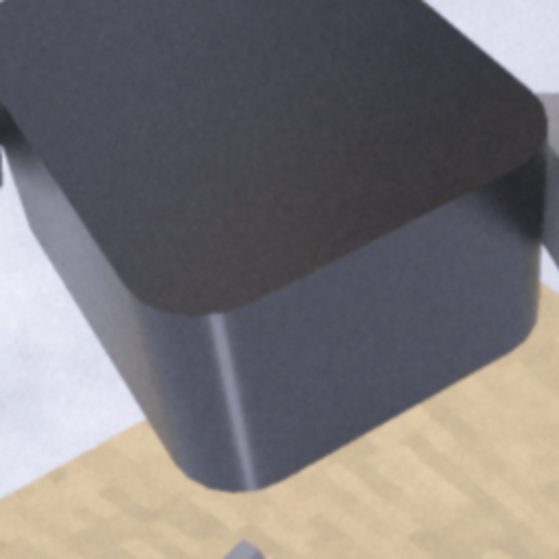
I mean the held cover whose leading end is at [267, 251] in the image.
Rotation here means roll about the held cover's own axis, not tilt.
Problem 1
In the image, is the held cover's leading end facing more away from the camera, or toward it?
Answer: away

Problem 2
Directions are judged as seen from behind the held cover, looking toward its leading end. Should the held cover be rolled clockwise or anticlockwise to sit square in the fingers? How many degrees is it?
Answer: clockwise, 29°

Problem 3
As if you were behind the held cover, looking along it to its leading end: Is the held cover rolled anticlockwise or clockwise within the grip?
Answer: anticlockwise
